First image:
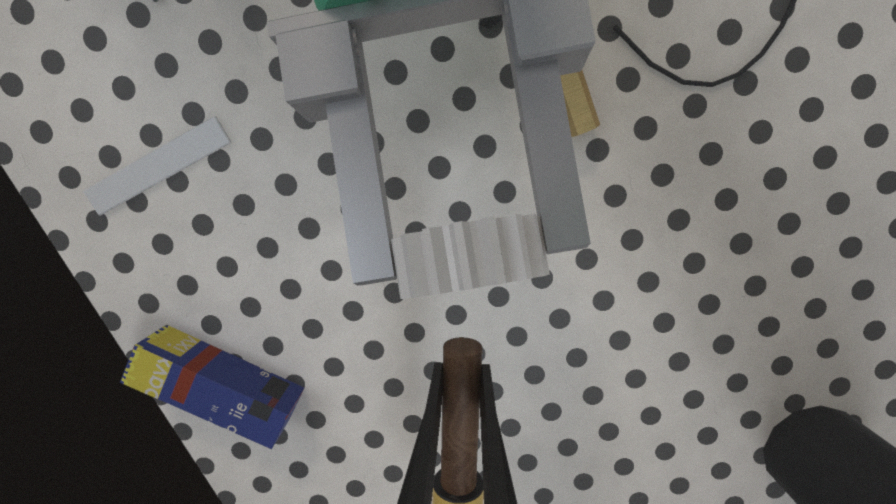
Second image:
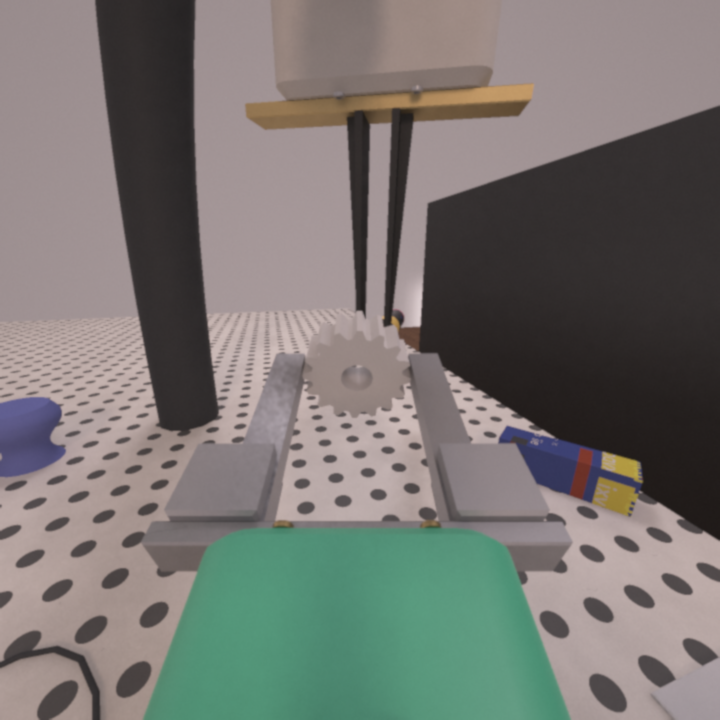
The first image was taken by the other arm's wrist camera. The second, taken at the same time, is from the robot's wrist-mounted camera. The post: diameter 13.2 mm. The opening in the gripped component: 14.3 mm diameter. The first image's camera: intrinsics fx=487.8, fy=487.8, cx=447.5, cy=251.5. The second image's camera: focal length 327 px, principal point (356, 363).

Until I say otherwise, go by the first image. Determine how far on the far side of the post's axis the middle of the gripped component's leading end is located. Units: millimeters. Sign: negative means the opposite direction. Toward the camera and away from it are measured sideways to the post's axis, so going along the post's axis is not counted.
1.2

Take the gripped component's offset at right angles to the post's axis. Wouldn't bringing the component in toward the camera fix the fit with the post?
Yes

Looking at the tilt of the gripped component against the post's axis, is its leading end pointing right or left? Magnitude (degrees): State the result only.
11.6° right

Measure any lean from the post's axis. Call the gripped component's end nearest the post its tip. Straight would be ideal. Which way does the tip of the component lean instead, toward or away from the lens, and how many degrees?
Toward the lens, 20.9°

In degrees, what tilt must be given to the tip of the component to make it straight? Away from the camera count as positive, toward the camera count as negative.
+20.9°
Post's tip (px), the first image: (462, 346)
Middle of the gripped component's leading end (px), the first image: (474, 286)
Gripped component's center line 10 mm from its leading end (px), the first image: (469, 256)
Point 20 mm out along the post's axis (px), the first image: (464, 291)
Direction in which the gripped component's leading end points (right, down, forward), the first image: [0.16, 0.98, -0.06]
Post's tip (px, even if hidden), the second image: (369, 346)
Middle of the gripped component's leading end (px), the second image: (356, 355)
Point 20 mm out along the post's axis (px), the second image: (363, 353)
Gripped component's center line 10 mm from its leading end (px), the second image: (356, 367)
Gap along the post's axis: 21.2 mm
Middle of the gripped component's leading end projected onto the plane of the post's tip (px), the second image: (364, 348)
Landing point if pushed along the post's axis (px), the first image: (472, 345)

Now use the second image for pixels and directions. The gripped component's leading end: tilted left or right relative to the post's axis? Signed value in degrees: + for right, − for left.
-10.6
